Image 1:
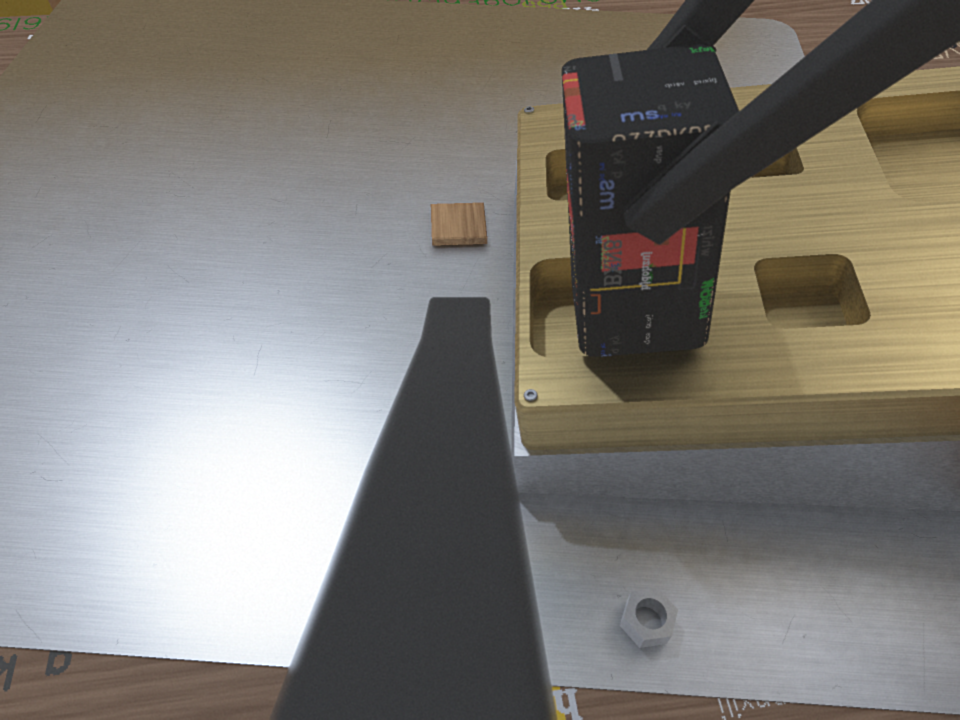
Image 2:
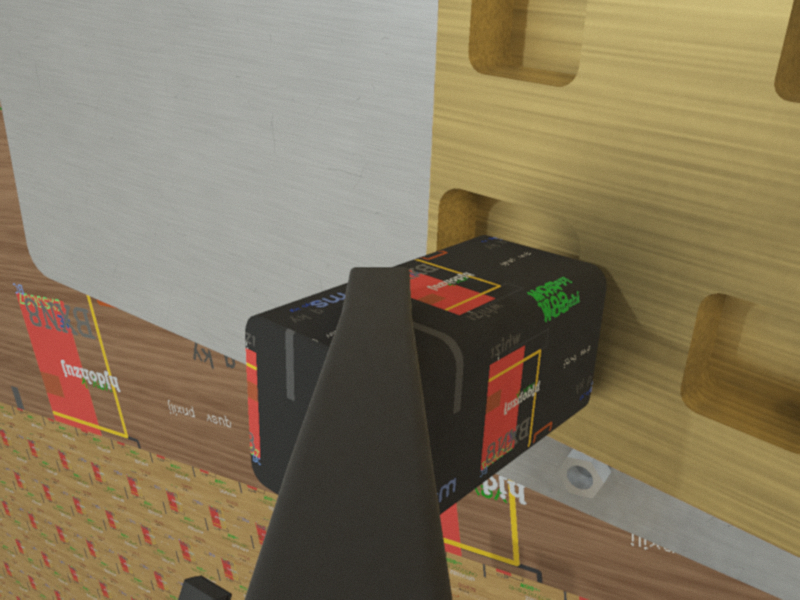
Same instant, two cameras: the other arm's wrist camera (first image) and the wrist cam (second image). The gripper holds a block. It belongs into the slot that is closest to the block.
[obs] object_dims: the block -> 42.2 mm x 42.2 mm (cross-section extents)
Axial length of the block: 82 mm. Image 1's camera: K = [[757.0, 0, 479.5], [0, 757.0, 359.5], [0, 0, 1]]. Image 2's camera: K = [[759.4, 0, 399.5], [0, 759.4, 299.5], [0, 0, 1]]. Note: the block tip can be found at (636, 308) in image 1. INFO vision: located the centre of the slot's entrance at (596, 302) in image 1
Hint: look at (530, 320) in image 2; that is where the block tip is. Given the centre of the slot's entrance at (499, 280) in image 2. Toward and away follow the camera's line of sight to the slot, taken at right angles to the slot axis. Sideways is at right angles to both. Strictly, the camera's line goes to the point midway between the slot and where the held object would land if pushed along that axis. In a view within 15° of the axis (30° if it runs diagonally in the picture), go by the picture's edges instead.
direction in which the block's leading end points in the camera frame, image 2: [0.66, -0.26, 0.70]
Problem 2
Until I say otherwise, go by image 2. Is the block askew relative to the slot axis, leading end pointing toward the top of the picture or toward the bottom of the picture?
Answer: down
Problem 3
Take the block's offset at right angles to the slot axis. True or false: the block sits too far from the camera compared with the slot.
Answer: False
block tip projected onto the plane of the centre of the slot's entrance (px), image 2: (537, 316)
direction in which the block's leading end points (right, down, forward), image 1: [0.13, 0.65, 0.75]
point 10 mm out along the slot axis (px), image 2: (479, 291)
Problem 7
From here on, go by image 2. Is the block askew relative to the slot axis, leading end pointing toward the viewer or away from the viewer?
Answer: away
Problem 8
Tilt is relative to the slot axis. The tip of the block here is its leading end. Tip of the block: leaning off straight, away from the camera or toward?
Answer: Away
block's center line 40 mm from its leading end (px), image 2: (440, 367)
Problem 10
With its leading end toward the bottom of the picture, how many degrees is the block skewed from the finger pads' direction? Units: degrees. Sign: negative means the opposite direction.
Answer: 3
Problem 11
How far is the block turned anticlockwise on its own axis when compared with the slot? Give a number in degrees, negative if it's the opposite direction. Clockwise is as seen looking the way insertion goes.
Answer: 2
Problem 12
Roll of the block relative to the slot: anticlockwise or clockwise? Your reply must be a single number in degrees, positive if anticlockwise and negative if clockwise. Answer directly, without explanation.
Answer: 2
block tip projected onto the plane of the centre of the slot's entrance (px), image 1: (636, 314)
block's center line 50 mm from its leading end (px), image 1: (641, 188)
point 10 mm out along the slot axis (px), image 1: (595, 283)
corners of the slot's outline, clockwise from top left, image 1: (529, 259), (656, 251), (672, 351), (529, 358)
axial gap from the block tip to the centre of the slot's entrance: 3.5 mm
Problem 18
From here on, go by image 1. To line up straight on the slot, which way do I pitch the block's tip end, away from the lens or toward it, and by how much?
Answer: Away from the lens, 3°
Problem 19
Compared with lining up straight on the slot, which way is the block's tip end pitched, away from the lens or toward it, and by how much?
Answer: Toward the lens, 3°
